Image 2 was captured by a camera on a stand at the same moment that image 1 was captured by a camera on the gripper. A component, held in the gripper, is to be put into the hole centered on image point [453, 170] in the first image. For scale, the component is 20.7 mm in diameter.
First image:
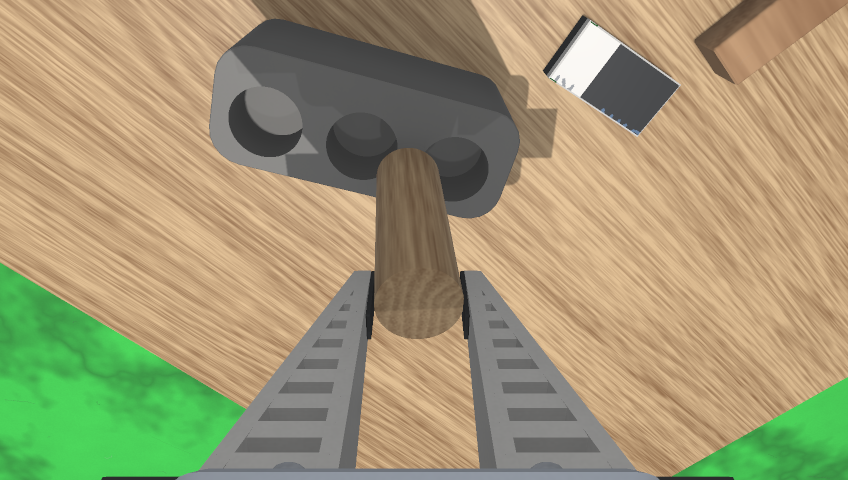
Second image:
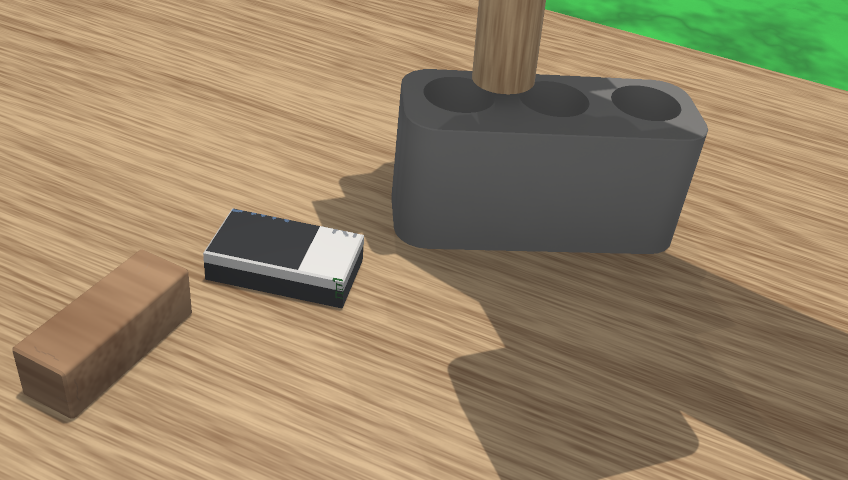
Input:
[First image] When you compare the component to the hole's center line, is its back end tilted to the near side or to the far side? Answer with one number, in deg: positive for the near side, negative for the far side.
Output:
-1
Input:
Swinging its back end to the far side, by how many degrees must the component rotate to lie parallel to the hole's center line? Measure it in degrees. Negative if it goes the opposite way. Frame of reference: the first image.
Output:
-1
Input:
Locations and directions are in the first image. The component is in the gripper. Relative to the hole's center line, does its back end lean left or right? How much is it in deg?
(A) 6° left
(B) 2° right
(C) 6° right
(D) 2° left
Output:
B
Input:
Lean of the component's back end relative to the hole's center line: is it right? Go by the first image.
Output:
yes
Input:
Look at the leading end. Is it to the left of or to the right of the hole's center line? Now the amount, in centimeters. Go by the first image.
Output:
left, 1.5 cm
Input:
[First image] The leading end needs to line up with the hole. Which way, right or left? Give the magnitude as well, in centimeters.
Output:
right, 1.5 cm
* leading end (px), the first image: [407, 177]
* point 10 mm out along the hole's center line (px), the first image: [455, 182]
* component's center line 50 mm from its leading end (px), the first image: [415, 260]
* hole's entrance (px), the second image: [459, 94]
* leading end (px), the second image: [503, 78]
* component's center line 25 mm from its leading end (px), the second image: [511, 7]
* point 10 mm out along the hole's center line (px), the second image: [463, 66]
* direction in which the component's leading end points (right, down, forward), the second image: [-0.05, 0.79, 0.62]
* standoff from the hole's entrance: 0.4 cm
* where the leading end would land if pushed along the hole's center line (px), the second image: [501, 89]
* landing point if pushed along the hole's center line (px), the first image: [407, 172]
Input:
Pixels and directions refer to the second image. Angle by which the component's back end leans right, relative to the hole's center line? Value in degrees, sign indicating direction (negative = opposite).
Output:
-2
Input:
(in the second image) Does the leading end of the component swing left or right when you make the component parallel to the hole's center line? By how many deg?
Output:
left, 2°
